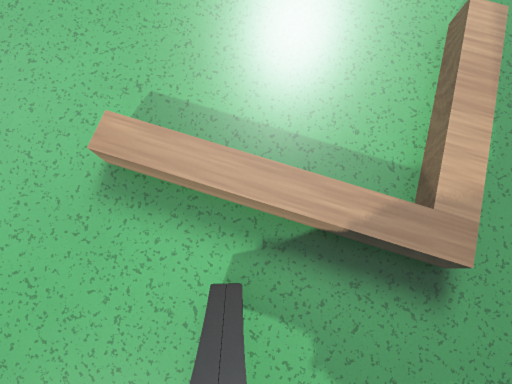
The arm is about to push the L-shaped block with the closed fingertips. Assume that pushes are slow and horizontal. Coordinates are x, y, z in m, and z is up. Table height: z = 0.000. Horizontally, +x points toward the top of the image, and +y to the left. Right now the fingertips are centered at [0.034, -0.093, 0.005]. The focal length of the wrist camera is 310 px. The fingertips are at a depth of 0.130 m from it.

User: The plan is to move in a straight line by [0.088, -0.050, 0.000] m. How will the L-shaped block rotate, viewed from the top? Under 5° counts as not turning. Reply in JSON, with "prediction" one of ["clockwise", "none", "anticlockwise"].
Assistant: {"prediction": "clockwise"}
